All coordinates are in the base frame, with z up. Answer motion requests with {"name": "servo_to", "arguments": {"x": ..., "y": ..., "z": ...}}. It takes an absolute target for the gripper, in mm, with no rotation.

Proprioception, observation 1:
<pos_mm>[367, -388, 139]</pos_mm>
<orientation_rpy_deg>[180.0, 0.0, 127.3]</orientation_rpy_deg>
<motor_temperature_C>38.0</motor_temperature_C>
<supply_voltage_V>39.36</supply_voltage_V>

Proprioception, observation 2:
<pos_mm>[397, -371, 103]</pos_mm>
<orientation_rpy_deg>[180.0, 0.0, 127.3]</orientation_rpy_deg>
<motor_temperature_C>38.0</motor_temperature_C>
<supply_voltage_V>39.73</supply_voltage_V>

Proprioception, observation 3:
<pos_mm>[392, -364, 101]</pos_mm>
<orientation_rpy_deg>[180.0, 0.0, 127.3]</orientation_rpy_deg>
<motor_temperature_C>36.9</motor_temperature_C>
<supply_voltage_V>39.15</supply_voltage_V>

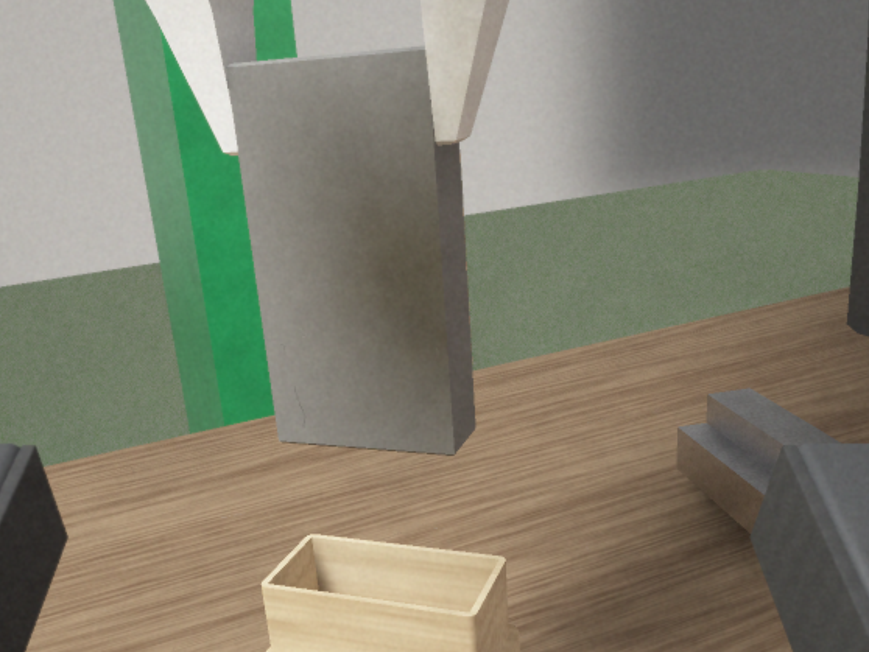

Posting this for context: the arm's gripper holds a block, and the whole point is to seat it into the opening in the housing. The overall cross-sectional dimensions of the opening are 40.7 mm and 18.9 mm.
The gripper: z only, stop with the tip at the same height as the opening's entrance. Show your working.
Now at [392, -364, 101]
Move by [0, 0, -28]
x: 392 + 0 = 392
y: -364 + 0 = -364
z: 101 - 28 = 73
Answer: {"name": "servo_to", "arguments": {"x": 392, "y": -364, "z": 73}}

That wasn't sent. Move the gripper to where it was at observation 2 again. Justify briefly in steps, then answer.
Now at [392, -364, 101]
Move by [5, -7, 2]
x: 392 + 5 = 397
y: -364 - 7 = -371
z: 101 + 2 = 103
Answer: {"name": "servo_to", "arguments": {"x": 397, "y": -371, "z": 103}}

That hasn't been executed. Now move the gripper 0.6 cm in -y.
{"name": "servo_to", "arguments": {"x": 392, "y": -370, "z": 101}}
